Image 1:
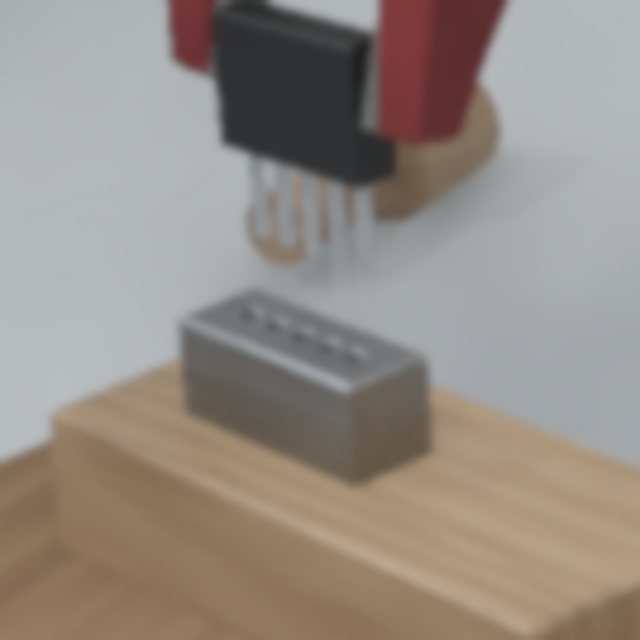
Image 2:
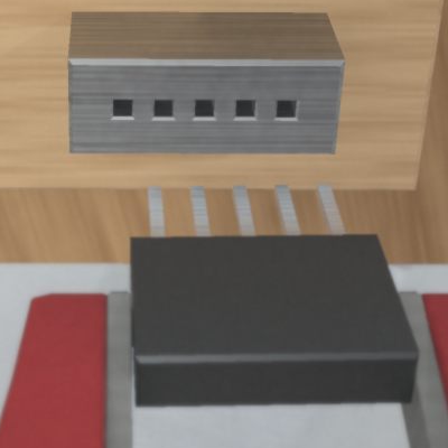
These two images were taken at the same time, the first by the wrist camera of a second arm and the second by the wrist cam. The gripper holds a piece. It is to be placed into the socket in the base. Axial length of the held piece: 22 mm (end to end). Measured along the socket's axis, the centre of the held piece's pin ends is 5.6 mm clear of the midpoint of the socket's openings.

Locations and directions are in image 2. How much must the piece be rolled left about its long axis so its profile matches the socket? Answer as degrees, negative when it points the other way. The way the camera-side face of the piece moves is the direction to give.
0

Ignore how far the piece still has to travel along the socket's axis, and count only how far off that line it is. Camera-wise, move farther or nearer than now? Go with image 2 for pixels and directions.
Nearer

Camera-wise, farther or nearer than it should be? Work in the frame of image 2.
Farther

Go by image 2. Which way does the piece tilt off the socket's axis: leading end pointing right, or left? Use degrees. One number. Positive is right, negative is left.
-1

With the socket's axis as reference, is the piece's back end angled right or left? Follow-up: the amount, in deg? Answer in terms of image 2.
Right, 1°

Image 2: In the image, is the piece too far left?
No

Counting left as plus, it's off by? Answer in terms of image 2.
-2 mm

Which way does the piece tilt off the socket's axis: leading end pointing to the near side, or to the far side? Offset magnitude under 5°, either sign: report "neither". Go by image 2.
neither

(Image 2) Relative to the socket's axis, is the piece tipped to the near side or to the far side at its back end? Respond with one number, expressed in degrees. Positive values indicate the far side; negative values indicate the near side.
1
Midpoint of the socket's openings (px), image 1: (299, 334)
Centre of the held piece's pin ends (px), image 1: (313, 254)
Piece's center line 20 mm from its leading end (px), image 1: (298, 44)
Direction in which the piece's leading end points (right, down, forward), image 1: [0.13, 0.91, 0.40]
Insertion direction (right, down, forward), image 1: [0.13, 0.90, 0.42]
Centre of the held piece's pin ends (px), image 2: (238, 190)
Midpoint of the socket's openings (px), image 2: (204, 109)
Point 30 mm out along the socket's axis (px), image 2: (237, 348)
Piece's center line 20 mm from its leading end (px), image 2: (271, 359)
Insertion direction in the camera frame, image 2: [-0.01, -0.45, 0.89]
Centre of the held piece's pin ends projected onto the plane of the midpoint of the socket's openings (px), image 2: (232, 154)
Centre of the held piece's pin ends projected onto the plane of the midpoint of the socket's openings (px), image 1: (317, 310)
